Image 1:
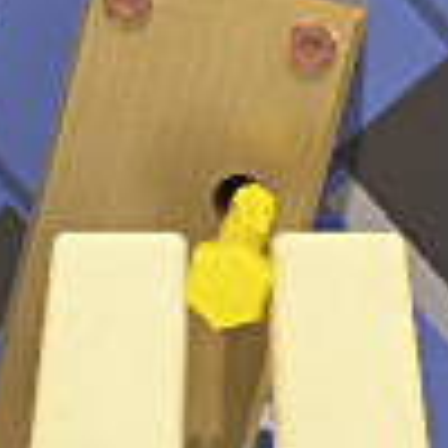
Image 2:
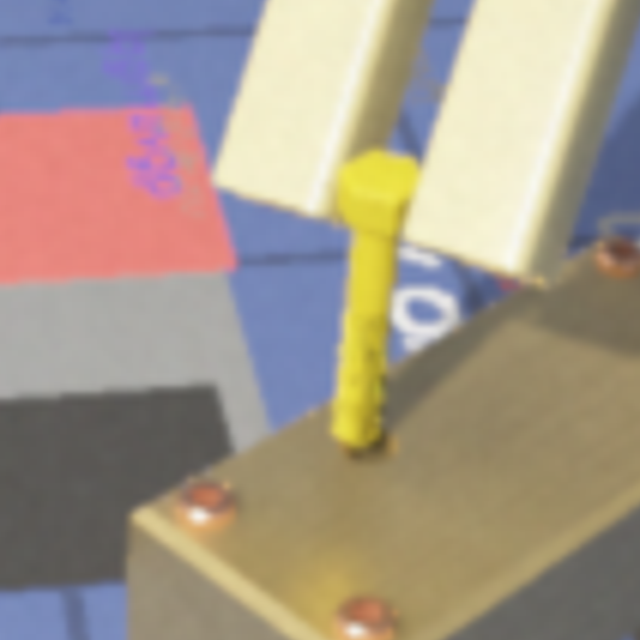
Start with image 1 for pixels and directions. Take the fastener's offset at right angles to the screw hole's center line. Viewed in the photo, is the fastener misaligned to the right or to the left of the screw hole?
Right

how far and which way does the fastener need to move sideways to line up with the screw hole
1.7 mm left
